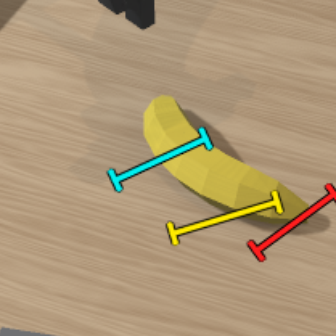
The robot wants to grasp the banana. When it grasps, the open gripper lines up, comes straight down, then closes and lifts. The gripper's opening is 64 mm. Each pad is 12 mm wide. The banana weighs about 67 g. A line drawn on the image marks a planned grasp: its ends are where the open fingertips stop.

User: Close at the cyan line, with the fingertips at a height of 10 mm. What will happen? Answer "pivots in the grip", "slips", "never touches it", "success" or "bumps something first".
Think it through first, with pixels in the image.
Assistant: Open fingertips: (115, 180) and (205, 138)
Way in: clear.
The fingers overlap it by 18 mm from their tips.
Width at the pads: 32 mm
Once gripped, the pads press on it about 5° from head-on.
Weight: about 67 g
Center of mass: (204, 161), 20 mm horizontally from the middle of where it's gripped
The pads can hold that.
Answer: success
